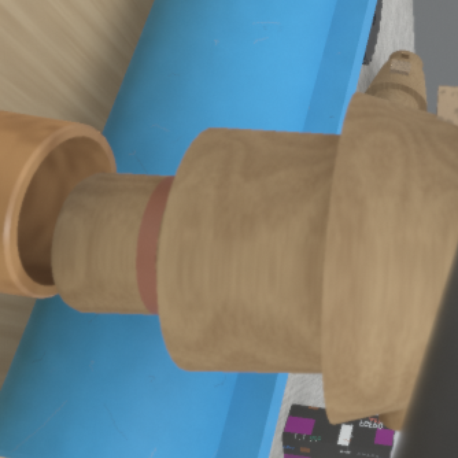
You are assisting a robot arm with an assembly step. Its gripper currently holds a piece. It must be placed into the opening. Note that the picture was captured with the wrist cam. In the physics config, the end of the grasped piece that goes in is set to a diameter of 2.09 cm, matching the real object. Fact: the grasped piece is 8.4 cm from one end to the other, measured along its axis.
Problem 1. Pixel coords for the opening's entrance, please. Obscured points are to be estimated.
[70, 210]

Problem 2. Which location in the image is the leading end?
[91, 241]

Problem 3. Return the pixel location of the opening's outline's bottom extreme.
[48, 286]

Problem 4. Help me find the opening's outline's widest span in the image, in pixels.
155 px

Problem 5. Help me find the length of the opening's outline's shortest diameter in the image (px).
86 px

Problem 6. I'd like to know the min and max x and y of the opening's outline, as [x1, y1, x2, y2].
[17, 136, 112, 285]

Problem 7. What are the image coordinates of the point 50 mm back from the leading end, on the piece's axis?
[424, 254]

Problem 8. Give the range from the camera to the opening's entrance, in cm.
10.9 cm

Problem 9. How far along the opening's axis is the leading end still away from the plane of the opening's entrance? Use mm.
1.3 mm

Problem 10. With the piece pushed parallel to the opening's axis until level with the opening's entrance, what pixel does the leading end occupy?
[82, 239]

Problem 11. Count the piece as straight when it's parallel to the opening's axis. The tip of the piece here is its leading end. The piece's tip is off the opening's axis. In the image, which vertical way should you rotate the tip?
Up

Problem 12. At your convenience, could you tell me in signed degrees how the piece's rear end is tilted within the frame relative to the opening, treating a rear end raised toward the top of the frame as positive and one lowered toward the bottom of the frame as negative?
+7°

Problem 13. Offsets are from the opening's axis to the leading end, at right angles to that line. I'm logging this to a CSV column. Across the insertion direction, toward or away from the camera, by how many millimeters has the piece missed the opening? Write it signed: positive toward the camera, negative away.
-5.2

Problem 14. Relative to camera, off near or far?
Far

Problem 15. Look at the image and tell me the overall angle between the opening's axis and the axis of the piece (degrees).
7 degrees
